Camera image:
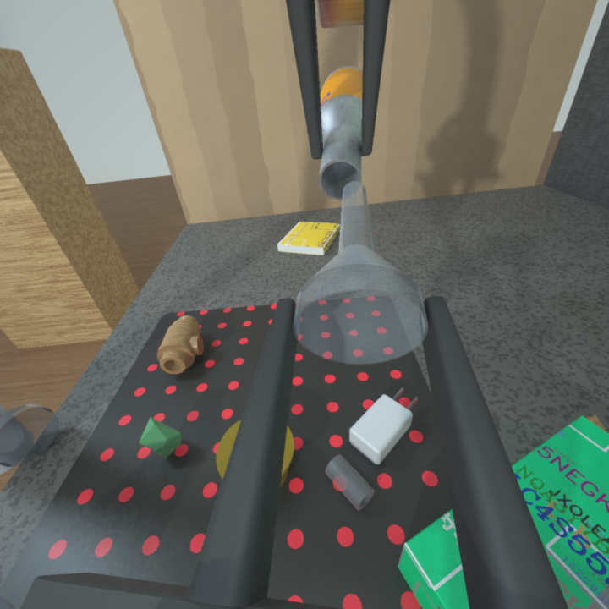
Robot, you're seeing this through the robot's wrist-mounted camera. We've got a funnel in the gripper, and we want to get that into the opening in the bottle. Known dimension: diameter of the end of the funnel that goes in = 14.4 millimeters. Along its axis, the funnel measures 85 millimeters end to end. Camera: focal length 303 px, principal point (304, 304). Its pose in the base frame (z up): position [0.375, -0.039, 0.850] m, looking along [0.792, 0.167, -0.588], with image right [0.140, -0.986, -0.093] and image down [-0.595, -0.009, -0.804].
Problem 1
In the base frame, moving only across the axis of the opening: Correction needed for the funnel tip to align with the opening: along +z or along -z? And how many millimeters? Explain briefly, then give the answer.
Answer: Move right ≈ -7.7 mm, along [0.02, -1.00, -0.06]
Move to the far side ≈ 0.1 mm, along [0.25, 0.06, -0.97]
z: -7.7 × -0.06 + 0.1 × -0.97 = 0.4 mm
So: 0.4 mm +z
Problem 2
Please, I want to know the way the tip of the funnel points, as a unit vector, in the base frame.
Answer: [0.97, 0.02, 0.25]
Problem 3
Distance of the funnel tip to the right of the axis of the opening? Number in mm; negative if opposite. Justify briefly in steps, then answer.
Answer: Tip at (354, 191), opening at (339, 180)
Gap along the axis ≈ 11.2 mm
Pushed straight in, it lands at (354, 180)
Its miss has a component of 14.7 px right
Scale that way ≈ 1.91 px/mm
Offset = 14.7 / 1.91 = 7.7 mm
So: 7.7
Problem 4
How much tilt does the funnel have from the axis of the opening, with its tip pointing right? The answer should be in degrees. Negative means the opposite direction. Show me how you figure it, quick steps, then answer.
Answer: Tip at (354, 191)
50 mm back along its center line: (356, 259)
If it were straight, that would be at (353, 259)
The difference has a component of 3.1 px right
At about 2.52 px/mm, that's 3.1 / 2.52 = 1.2 mm
Its tail end leans asin(1.2 / 50) = 1° that way, so its tip points left
So: -1
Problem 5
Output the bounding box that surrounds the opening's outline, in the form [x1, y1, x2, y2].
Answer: [320, 161, 359, 197]
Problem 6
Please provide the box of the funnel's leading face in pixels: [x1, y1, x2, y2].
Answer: [342, 181, 366, 202]
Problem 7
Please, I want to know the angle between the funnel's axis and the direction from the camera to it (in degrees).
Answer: 31
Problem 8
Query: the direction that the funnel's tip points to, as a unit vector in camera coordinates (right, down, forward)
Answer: [0.09, -0.77, 0.63]
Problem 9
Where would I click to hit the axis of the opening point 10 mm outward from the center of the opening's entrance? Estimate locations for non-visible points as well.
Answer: (339, 190)
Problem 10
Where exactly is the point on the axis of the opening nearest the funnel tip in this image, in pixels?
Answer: (339, 192)
